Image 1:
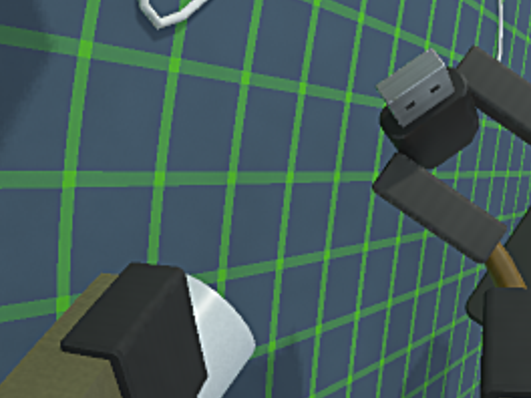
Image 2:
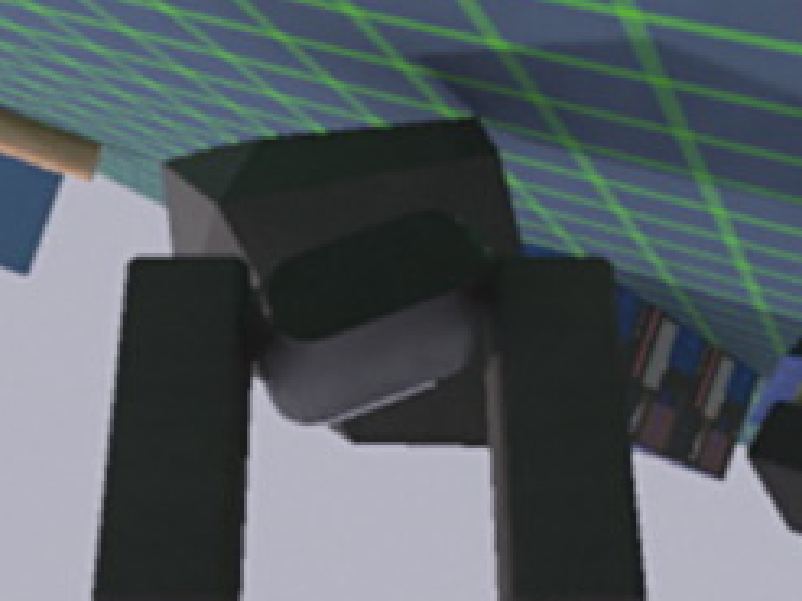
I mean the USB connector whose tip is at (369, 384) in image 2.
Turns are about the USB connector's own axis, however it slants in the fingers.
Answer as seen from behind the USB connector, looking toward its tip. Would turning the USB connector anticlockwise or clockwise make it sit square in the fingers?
clockwise
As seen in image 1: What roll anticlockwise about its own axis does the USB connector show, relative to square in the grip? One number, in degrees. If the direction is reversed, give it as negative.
-21.0
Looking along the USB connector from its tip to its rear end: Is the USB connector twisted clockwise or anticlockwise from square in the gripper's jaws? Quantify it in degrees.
clockwise, 21.0°
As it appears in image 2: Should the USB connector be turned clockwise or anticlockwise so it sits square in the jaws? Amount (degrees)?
clockwise, 21.0°
